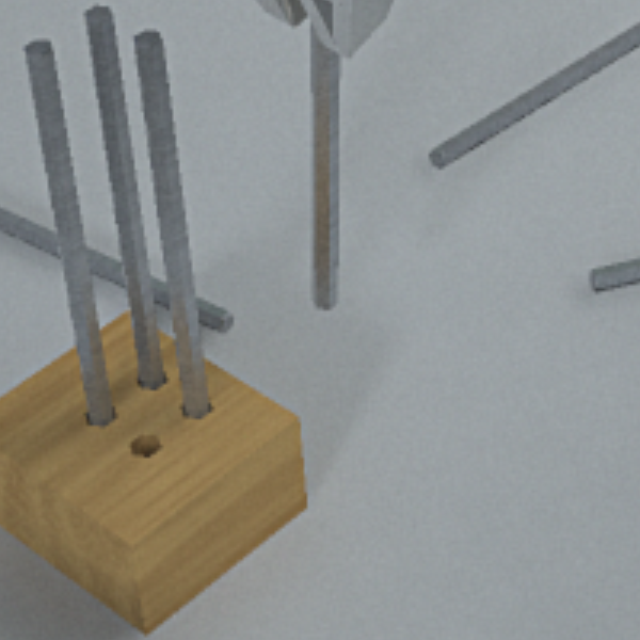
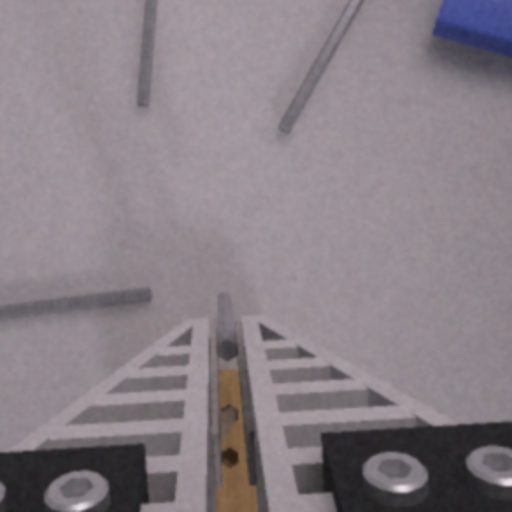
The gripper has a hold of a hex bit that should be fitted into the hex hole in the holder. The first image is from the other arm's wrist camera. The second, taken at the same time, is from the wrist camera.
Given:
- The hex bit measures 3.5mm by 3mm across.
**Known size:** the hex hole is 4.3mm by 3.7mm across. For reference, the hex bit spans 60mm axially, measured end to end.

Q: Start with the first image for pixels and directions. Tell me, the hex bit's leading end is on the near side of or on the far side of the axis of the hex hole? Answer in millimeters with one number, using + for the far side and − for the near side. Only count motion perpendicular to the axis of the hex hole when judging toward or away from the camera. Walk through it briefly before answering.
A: The first image: tip at (325, 302), hex hole at (145, 445)
The second image: tip at (223, 299), hex hole at (230, 457)
Let g be the gap along the axis, d the offset away from the first image's camera, and s the offset to the right in the first image
s ≈ 24.8 mm
In the first image it looks 14.8 mm out along the axis: 0.72 g + 0.69 d - 0.05 s = 14.8
In the second image it looks -17.0 mm across the axis (right is positive): -0.98 d + 0.19 s = -17.0
Solving: g = 1.0 mm, d = 22.2 mm
Answer: 22.2
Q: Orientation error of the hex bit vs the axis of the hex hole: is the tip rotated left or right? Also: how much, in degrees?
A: left, 2°
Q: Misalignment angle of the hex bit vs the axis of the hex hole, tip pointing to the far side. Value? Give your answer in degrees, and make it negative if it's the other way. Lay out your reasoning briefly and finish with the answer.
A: If it were straight, the hex bit would be seen about 50° from end-on
It's seen about 41° from end-on
Its rear end leans 50 - 41 = 9° to the near side, so its tip points to the far side
Answer: 9
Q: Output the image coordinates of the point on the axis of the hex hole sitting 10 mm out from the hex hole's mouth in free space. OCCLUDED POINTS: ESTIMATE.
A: (136, 386)
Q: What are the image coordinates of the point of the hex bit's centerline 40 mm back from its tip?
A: (325, 79)
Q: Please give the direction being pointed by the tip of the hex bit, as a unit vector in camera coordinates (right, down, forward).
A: [0.02, 0.68, 0.73]
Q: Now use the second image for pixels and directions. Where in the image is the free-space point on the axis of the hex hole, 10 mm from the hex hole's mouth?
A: (223, 470)
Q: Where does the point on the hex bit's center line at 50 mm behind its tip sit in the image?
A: (226, 338)
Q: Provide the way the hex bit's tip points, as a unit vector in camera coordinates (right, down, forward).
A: [0.02, 0.13, 0.99]
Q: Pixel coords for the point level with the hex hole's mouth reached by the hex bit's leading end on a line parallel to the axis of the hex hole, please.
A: (224, 298)
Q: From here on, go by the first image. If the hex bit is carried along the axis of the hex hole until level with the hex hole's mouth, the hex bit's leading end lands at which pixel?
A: (325, 307)
